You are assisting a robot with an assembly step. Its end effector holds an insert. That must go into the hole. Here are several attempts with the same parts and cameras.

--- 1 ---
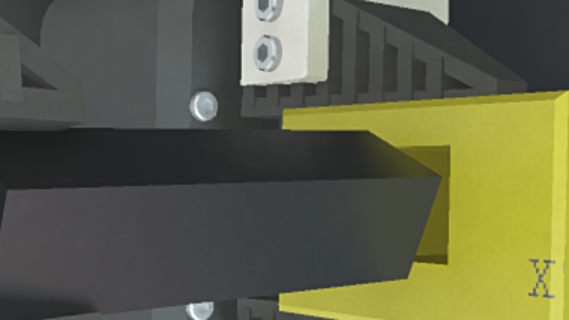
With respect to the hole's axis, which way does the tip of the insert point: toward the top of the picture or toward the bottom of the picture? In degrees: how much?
3° up
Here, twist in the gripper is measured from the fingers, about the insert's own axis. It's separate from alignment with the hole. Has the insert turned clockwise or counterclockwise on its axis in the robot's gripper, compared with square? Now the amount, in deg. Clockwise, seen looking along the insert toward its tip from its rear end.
31° clockwise
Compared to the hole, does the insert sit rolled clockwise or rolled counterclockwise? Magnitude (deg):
25° clockwise
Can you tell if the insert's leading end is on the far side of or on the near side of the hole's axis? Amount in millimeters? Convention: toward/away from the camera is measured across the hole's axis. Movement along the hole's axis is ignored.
0.0 mm
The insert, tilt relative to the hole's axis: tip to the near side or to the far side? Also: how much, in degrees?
3° to the near side
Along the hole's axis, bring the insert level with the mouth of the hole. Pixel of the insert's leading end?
[404, 203]

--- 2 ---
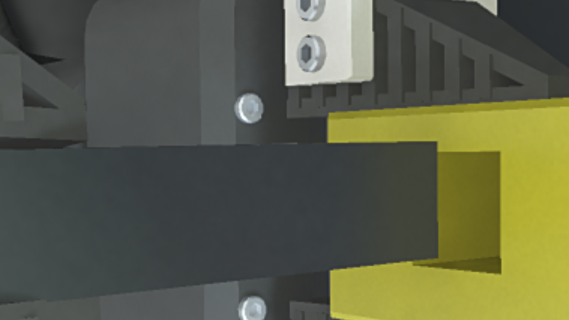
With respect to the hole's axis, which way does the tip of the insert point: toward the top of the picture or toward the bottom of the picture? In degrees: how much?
0°
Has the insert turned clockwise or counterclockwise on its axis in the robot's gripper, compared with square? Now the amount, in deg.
7° clockwise
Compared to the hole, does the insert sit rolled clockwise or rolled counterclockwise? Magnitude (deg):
1° clockwise
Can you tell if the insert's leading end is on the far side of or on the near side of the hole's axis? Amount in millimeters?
4.4 mm to the far side
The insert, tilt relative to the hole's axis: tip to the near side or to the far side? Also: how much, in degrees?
2° to the near side
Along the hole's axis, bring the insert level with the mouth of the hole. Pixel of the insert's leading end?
[428, 196]

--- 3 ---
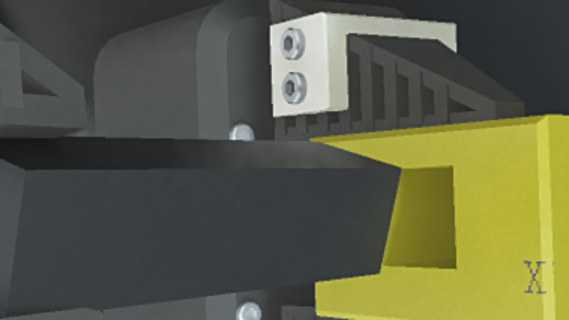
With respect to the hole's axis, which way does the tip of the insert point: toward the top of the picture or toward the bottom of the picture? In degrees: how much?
0°
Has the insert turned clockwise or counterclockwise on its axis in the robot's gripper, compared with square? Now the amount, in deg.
21° clockwise
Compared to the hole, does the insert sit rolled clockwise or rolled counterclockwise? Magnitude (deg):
17° clockwise
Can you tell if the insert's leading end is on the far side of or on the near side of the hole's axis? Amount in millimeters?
6.8 mm to the near side
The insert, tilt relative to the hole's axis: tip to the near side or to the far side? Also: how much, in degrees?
9° to the far side
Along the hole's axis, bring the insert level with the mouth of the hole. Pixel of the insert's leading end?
[449, 201]

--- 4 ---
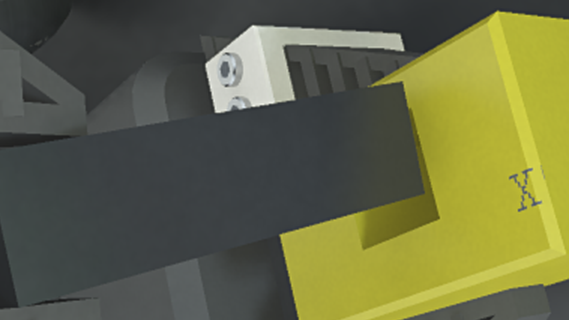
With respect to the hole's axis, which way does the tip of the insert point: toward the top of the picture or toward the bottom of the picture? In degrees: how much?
9° up
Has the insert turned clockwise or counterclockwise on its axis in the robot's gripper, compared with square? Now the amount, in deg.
0°
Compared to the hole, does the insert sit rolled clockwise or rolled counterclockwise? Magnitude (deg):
13° clockwise
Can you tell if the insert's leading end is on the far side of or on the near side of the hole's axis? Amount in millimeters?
1.5 mm to the near side
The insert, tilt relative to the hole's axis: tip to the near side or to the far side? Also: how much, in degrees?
2° to the far side
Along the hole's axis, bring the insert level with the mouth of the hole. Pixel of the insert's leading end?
[393, 144]

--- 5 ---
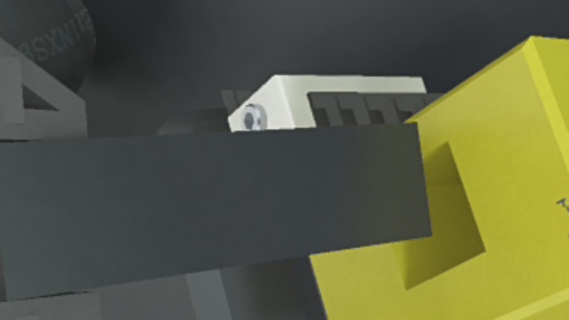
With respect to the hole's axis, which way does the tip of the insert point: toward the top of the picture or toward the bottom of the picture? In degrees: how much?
3° up
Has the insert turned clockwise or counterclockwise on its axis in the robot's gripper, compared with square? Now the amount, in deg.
1° counterclockwise
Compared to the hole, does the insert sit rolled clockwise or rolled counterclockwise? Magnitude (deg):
17° clockwise
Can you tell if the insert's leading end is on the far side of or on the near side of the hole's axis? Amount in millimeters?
2.4 mm to the far side
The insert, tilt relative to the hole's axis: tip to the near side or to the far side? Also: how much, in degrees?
0°
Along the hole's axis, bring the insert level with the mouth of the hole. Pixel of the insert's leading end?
[411, 184]

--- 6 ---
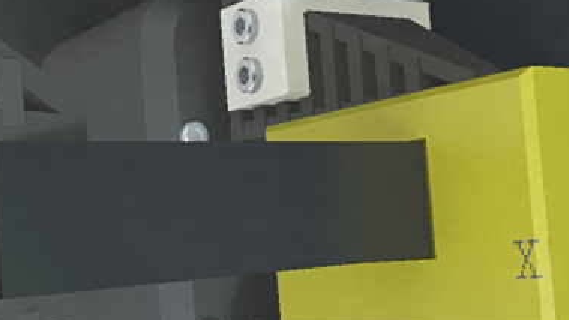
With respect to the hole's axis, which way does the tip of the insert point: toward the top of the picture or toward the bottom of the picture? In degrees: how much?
0°
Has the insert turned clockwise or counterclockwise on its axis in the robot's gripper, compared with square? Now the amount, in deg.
0°
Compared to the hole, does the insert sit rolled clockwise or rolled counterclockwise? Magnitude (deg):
0°
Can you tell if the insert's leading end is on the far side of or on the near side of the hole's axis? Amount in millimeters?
0.0 mm
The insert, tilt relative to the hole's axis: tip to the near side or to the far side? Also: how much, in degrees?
0°
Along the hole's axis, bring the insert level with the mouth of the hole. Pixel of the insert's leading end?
[388, 203]

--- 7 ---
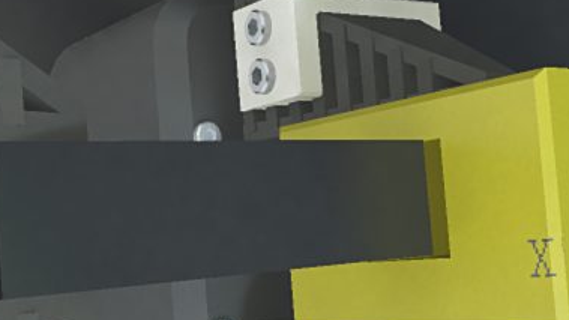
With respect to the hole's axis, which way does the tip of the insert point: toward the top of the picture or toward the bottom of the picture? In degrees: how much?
0°
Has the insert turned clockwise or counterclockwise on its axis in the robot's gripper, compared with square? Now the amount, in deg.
0°
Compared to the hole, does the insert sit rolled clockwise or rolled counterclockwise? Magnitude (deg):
0°
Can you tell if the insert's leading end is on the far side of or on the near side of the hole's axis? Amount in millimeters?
0.2 mm to the near side
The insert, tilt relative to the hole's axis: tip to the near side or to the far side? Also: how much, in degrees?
0°
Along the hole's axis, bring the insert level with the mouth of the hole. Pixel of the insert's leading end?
[403, 201]

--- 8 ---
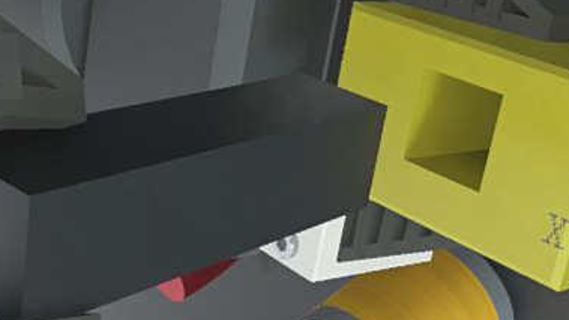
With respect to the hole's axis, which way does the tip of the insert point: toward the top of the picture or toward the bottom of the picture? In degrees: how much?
6° up
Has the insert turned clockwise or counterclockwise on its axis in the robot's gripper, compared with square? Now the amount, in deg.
27° clockwise
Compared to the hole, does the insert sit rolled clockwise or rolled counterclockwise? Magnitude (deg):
2° clockwise
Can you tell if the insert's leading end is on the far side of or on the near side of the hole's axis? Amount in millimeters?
0.0 mm
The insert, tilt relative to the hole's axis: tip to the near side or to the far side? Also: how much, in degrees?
6° to the far side
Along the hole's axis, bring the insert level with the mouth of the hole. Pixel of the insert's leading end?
[451, 128]
